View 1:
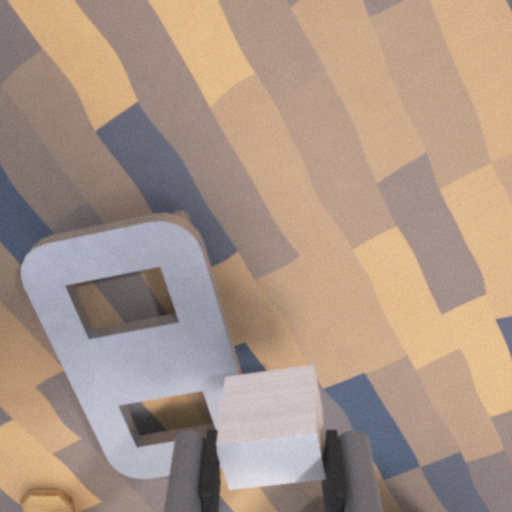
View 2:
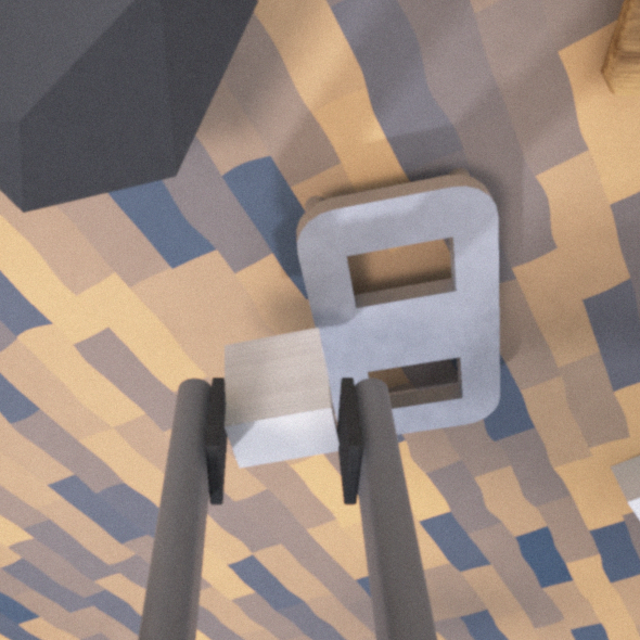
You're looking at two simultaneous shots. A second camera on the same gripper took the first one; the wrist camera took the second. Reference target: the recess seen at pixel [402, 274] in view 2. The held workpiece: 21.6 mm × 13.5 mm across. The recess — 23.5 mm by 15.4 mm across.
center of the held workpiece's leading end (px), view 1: (274, 392)
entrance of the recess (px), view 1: (168, 420)
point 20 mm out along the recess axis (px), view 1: (157, 472)
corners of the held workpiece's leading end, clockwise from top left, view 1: (225, 376), (314, 364), (322, 408), (237, 419)
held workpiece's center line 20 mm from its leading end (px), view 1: (271, 448)
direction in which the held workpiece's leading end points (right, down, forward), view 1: [0.05, -0.57, 0.82]
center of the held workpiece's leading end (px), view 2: (277, 357)
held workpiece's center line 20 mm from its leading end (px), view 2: (282, 422)
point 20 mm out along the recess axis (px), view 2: (418, 331)
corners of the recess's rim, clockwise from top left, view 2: (346, 256), (453, 236), (456, 291), (355, 308)
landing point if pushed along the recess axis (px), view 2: (276, 330)
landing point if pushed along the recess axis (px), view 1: (274, 370)
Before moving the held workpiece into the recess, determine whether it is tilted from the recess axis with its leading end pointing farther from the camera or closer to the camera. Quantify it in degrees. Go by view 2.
0 deg
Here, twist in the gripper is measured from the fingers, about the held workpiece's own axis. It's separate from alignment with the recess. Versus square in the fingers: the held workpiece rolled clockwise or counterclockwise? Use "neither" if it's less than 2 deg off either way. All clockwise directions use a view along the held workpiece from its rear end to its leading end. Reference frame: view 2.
counterclockwise
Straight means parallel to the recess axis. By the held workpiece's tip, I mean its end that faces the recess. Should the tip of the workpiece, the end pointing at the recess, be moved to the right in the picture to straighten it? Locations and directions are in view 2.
Yes
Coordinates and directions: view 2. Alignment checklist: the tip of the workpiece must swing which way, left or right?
right
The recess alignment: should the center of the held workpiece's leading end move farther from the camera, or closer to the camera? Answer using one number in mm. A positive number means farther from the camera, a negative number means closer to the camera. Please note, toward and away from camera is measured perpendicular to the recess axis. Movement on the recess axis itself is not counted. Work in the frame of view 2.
-11.9
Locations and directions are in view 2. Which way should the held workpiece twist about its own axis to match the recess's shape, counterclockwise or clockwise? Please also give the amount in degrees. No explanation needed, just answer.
counterclockwise, 1 deg
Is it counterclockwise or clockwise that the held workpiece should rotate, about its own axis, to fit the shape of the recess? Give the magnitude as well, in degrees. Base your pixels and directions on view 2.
counterclockwise, 1 deg
